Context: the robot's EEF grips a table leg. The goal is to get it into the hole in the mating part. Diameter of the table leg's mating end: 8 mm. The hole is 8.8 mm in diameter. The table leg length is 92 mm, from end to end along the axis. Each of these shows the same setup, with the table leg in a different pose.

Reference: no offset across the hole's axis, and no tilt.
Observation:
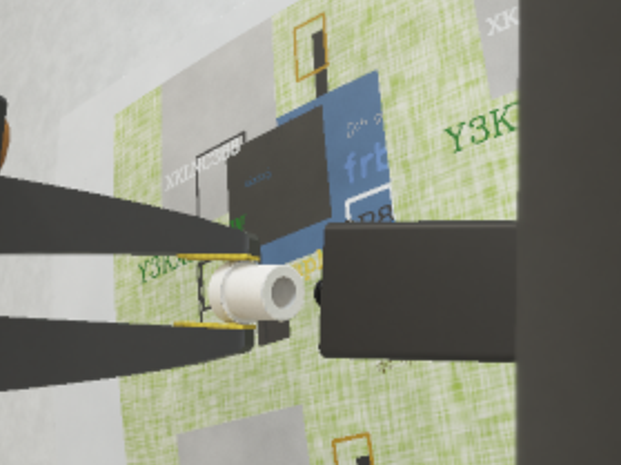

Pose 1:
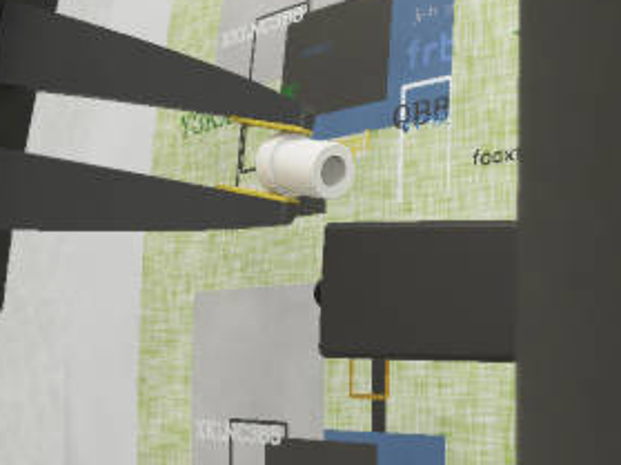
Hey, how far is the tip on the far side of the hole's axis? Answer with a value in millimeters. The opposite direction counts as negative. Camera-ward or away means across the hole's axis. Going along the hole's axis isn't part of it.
-1.5

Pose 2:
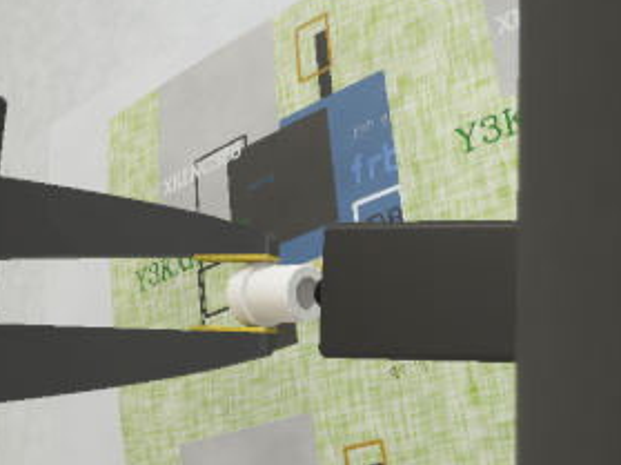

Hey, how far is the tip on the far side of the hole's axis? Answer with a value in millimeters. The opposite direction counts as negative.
0.0

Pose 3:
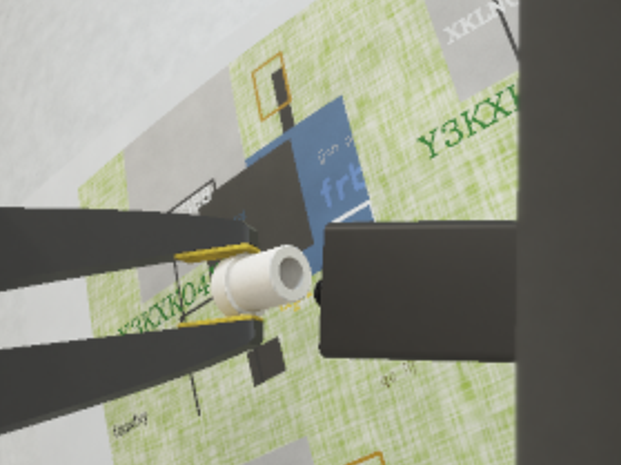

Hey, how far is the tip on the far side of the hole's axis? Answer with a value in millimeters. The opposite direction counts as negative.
0.0

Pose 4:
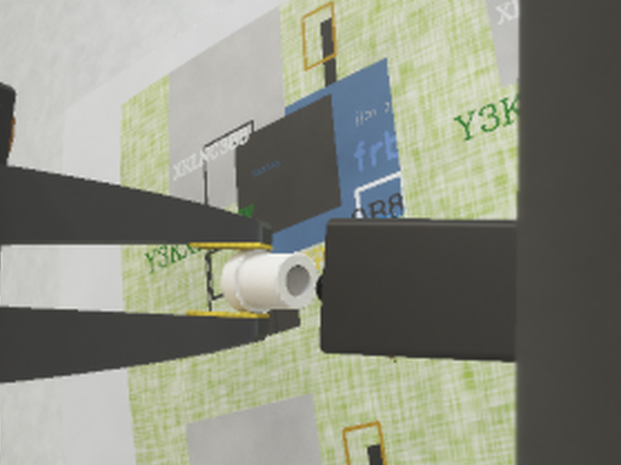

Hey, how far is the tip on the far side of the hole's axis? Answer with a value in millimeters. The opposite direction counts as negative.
-1.9

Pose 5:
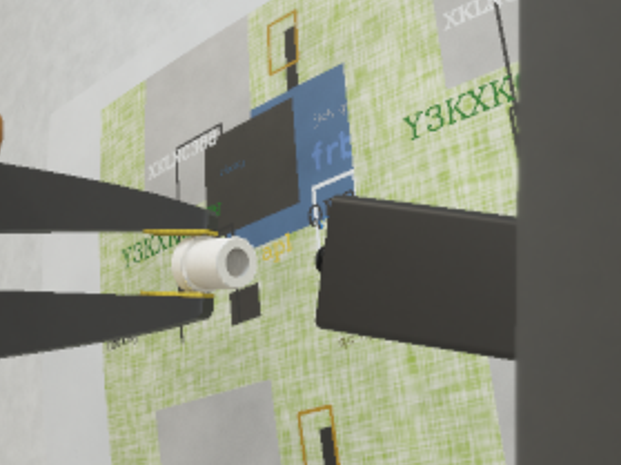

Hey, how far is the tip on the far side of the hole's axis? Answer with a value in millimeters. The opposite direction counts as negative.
-2.9

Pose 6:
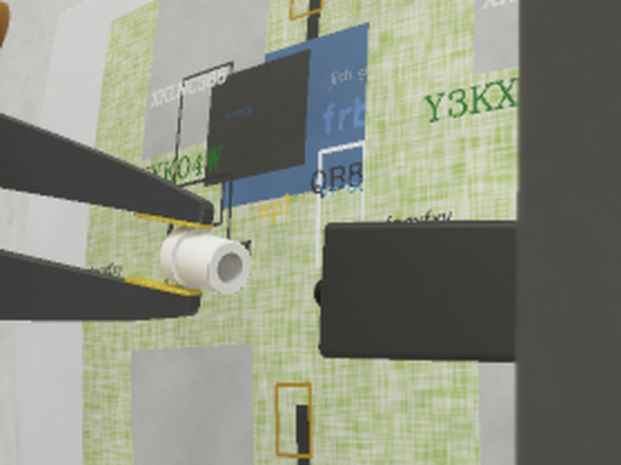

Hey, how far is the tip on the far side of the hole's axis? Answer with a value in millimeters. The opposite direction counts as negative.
+6.8
